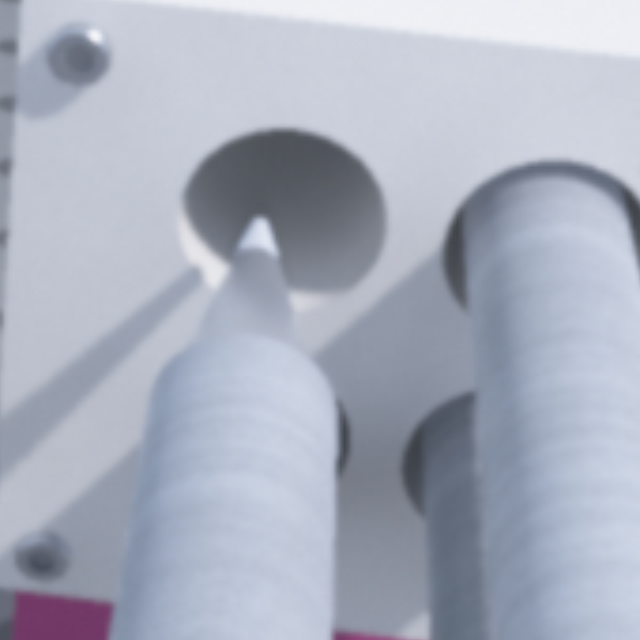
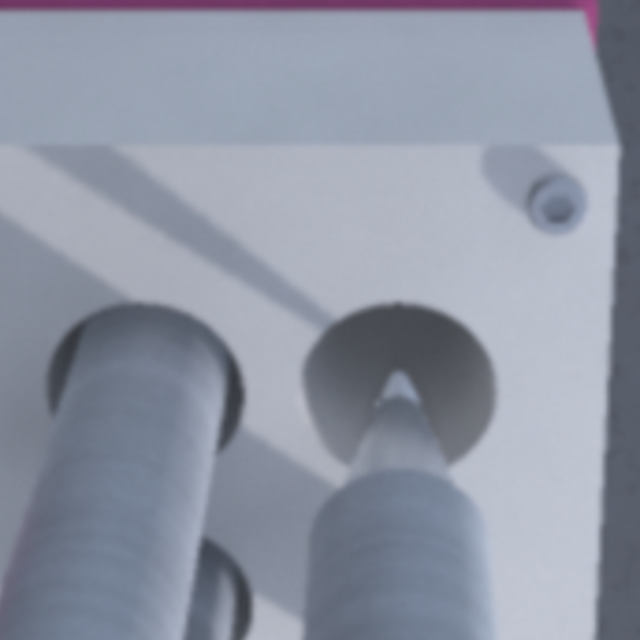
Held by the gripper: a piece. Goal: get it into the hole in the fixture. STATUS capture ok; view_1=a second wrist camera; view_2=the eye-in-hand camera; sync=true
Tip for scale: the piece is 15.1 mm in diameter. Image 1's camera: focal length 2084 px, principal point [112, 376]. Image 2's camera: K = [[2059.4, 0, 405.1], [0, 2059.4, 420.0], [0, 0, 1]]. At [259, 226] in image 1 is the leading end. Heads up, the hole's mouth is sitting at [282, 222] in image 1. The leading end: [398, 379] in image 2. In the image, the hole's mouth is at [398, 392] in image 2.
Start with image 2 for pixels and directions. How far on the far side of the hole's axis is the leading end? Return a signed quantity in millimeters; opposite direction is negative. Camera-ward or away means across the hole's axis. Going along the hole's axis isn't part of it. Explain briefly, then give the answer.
Image 2: leading end at [398, 379], hole at [398, 392]
Image 1: leading end at [259, 226], hole at [282, 222]
Let g be the gap along the axis, d the offset away from image 2's camera, and s the offset to the right in image 2
s ≈ 0.0 mm
In image 2 it looks -1.3 mm out along the axis: 0.45 g + 0.89 d = -1.3
In image 1 it looks -2.1 mm across the axis (right is positive): 1.0 d + 0.06 s = -2.1
Solving: g = 1.3 mm, d = -2.1 mm
Answer: -2.1
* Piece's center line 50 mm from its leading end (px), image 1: [228, 559]
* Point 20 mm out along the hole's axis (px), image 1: [274, 336]
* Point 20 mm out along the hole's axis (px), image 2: [397, 494]
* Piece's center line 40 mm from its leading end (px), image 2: [399, 605]
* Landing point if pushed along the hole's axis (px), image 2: [398, 373]
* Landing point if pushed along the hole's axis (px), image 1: [259, 219]
